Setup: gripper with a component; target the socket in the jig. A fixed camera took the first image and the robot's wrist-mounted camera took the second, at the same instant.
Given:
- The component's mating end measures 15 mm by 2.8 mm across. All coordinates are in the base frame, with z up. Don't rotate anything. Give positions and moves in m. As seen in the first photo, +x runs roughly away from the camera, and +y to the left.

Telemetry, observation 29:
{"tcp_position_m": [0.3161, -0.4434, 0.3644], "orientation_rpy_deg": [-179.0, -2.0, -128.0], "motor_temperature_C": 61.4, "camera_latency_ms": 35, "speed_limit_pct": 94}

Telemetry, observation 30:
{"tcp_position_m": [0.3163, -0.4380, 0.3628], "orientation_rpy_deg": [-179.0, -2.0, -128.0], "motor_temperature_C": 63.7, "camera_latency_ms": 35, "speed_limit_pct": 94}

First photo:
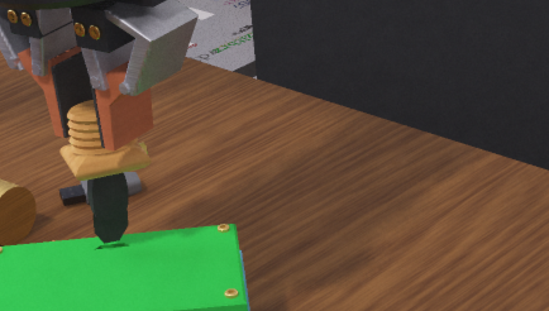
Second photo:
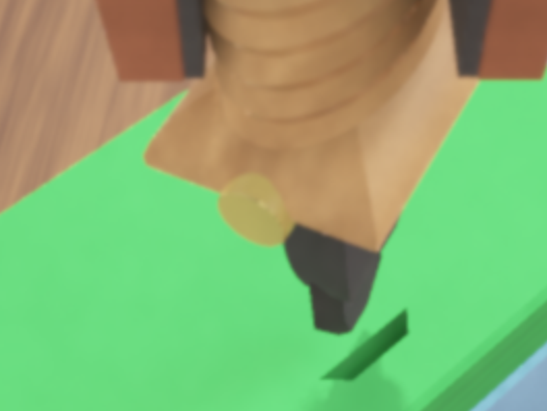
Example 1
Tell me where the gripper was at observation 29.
[0.3161, -0.4434, 0.3644]
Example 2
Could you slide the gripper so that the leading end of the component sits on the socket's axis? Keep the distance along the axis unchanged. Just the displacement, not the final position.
[0.0031, 0.0003, 0.0000]
